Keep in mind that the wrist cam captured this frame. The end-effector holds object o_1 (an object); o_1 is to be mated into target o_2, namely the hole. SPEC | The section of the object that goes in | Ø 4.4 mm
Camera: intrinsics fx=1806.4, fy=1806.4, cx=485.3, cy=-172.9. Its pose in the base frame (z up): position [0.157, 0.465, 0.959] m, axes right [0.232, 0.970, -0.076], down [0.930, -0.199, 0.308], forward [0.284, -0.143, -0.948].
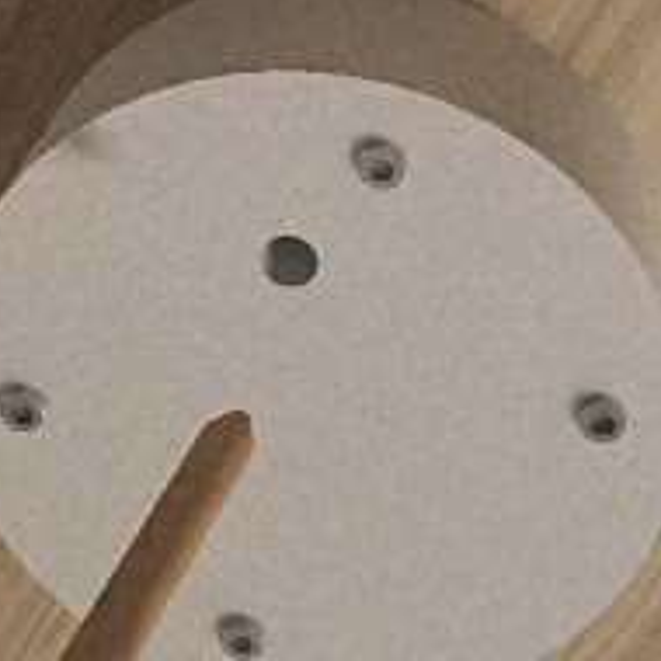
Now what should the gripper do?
Swing the object's rear end 9° right and 4° to the near side, pivoting on its tip. Then push it straight in.
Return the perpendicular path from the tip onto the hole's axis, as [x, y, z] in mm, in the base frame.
[-0.1, -0.3, 0.0]
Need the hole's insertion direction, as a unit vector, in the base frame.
[0.00, 0.00, -1.00]
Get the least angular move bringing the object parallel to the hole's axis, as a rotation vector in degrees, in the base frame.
[-10, 1, 0]
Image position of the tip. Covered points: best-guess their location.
(239, 421)
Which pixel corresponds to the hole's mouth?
(289, 261)
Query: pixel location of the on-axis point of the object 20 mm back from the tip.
(134, 599)
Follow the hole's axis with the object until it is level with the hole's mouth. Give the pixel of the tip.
(292, 261)
